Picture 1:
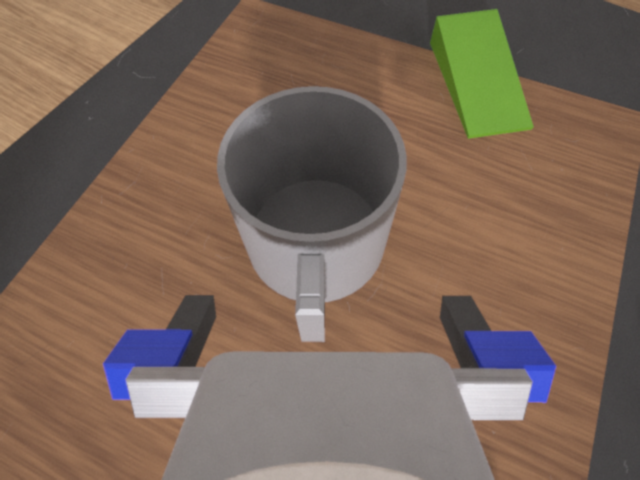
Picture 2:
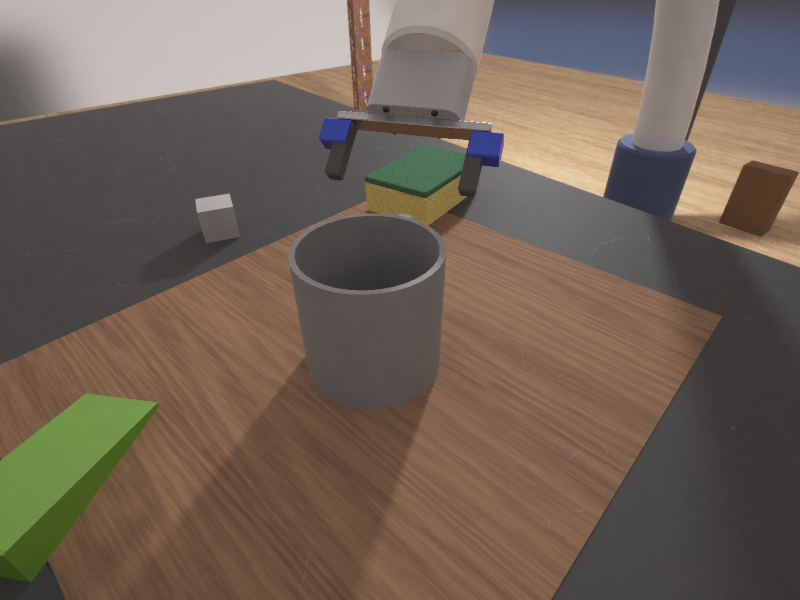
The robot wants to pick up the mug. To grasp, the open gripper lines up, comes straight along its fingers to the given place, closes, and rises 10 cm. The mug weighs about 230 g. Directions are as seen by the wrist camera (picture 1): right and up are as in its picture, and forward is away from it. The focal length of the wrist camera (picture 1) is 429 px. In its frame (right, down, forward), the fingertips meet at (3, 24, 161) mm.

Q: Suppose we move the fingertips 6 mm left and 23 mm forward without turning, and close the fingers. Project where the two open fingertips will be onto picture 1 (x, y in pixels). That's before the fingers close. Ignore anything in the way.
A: (215, 296) and (410, 296)

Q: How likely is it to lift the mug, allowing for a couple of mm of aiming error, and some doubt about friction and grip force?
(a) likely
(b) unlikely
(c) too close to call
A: a
